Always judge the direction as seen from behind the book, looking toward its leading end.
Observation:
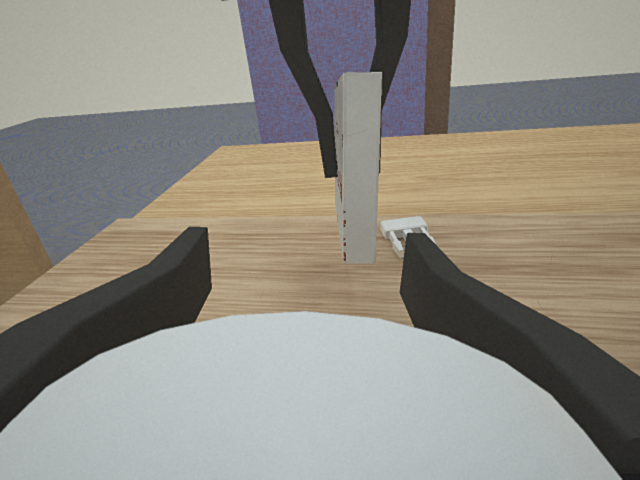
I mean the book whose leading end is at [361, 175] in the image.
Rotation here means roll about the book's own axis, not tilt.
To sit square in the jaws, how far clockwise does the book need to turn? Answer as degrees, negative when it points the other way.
5

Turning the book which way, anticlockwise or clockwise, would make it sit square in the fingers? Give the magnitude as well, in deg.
5 degrees clockwise
